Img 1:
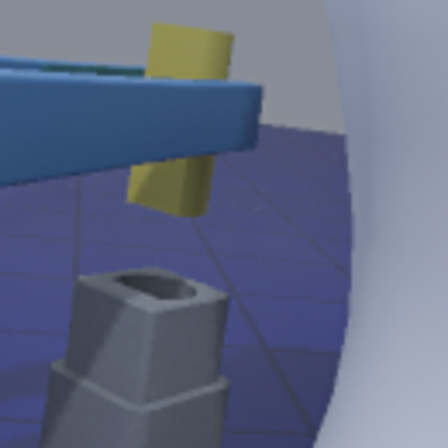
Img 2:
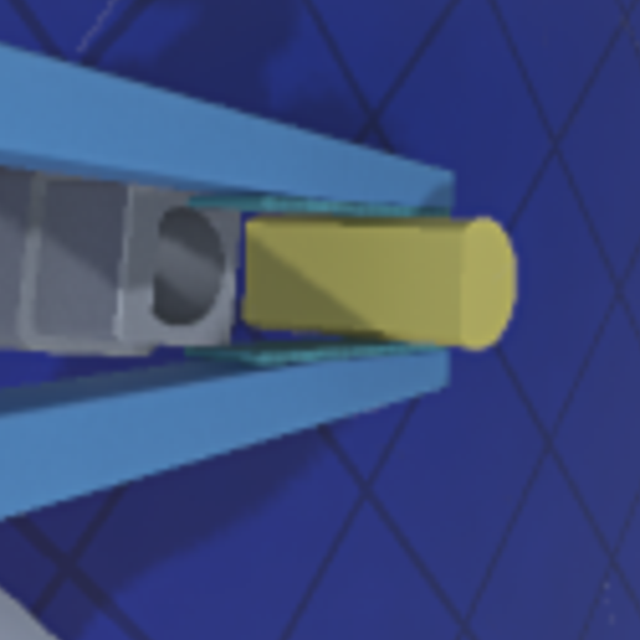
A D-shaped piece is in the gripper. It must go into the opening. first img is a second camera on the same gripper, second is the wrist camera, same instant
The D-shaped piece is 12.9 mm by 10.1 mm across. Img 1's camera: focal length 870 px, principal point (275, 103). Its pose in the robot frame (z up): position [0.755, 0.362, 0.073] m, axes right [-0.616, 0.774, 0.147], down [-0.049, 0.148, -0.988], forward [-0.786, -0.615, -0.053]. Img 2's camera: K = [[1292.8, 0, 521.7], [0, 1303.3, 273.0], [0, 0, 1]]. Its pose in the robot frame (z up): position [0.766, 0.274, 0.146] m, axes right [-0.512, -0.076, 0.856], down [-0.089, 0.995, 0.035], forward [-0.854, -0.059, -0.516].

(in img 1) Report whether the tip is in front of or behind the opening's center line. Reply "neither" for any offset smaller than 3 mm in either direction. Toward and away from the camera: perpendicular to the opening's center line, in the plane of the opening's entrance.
neither
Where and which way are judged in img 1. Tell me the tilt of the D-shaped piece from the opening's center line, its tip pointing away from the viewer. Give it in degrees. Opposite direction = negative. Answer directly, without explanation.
0
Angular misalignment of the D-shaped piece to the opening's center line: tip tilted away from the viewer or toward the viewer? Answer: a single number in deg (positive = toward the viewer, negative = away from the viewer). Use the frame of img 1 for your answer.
0
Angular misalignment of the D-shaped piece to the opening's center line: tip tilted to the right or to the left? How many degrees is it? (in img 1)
0°
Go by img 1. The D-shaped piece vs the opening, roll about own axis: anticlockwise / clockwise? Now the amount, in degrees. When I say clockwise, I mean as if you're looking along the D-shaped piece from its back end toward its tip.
anticlockwise, 5°
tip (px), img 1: (167, 206)
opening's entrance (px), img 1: (154, 285)
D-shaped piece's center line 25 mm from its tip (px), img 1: (190, 49)
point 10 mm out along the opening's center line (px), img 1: (163, 223)
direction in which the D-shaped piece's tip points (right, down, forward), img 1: [-0.15, 0.99, 0.06]
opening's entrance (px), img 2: (184, 267)
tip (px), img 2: (268, 271)
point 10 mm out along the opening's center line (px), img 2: (248, 270)
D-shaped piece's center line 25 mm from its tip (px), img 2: (453, 282)
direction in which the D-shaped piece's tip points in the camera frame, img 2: [-0.85, -0.04, 0.52]
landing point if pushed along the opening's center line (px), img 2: (186, 267)
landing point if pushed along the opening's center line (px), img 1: (155, 285)
